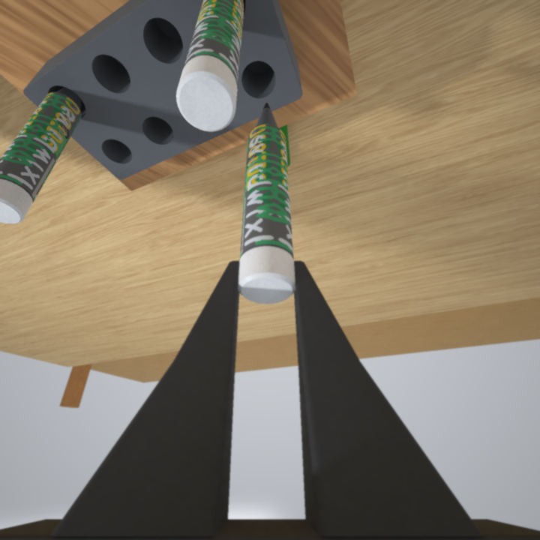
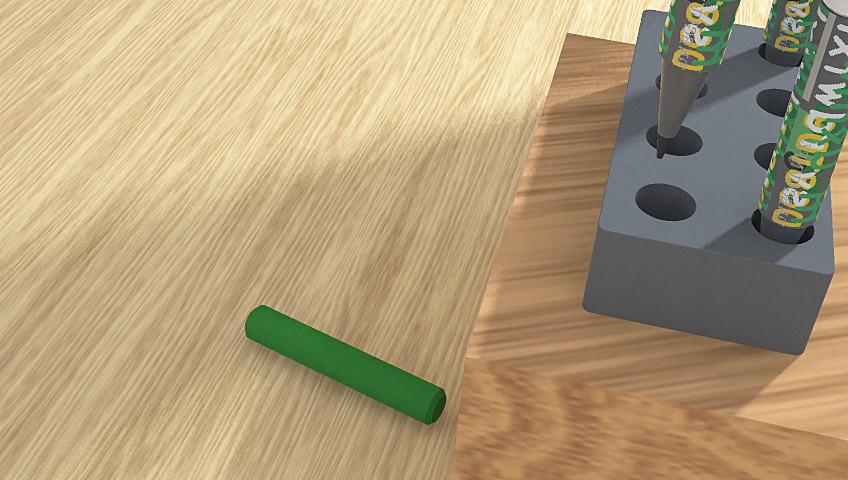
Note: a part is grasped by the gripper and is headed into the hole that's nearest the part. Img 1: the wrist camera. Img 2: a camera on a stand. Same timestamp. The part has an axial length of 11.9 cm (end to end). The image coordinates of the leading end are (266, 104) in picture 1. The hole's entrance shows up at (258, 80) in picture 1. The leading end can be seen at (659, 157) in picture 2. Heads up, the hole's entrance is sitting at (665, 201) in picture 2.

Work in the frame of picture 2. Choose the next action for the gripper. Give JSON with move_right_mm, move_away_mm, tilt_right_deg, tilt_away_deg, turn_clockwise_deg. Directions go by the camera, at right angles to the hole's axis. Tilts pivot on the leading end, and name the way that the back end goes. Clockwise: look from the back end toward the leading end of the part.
{"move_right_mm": 5.0, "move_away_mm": 2.7, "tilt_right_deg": -3, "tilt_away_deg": 0, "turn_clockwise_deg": 0}
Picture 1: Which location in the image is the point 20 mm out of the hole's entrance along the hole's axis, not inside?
(258, 99)
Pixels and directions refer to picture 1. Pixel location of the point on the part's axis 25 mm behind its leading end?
(266, 129)
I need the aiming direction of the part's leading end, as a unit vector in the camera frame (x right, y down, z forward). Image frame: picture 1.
[0.00, -0.83, 0.56]
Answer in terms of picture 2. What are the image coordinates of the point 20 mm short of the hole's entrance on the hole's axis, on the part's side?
(678, 150)
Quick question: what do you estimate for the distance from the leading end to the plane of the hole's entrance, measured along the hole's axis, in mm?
18
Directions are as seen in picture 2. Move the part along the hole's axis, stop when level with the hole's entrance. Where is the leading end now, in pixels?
(648, 203)
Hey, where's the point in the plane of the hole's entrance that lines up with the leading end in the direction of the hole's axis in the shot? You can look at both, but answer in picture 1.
(266, 87)
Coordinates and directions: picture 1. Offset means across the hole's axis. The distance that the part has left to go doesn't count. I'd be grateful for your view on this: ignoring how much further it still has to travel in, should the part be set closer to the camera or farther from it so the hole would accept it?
closer
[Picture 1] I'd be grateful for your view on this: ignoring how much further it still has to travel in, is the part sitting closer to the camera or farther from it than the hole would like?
farther
